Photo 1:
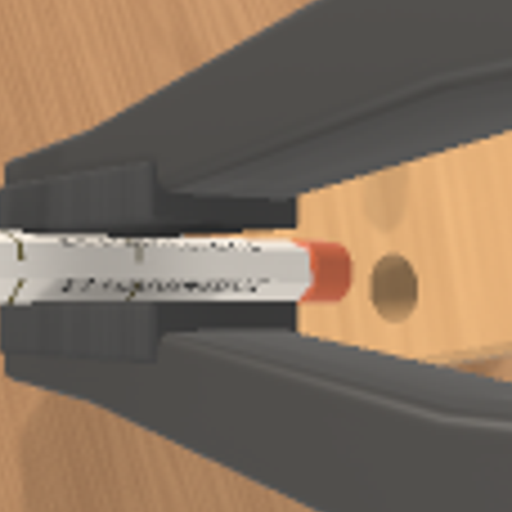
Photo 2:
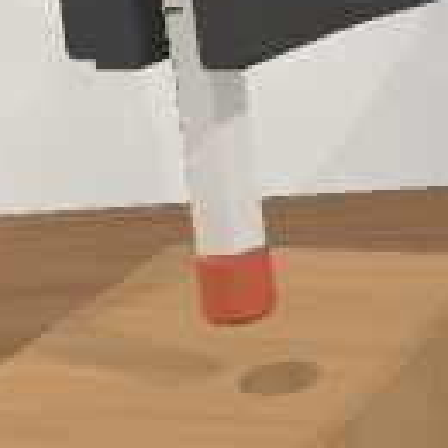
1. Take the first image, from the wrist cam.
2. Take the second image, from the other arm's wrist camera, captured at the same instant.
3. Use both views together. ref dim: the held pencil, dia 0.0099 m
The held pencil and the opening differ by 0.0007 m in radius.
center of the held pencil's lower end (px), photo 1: (336, 272)
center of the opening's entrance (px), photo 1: (393, 288)
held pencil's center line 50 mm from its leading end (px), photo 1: (75, 267)
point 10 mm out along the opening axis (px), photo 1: (350, 291)
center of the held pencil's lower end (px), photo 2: (240, 315)
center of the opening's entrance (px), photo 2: (281, 378)
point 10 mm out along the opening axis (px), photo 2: (274, 306)
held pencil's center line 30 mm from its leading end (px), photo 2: (210, 93)
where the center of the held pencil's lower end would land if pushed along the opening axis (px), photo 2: (247, 385)
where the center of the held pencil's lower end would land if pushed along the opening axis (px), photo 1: (378, 270)
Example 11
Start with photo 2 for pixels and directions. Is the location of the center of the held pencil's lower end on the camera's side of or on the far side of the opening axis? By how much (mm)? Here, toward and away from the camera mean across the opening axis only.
camera's side, 0.9 mm
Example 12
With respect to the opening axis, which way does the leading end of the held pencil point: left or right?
right
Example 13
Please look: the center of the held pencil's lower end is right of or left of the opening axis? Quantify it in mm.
left, 4.5 mm
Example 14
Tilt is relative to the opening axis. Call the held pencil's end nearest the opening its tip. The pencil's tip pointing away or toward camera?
toward
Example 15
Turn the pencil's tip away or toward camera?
away
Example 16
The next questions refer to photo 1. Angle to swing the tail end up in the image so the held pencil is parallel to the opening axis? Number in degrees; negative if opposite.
-3
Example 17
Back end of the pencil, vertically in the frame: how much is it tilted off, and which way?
3°, up
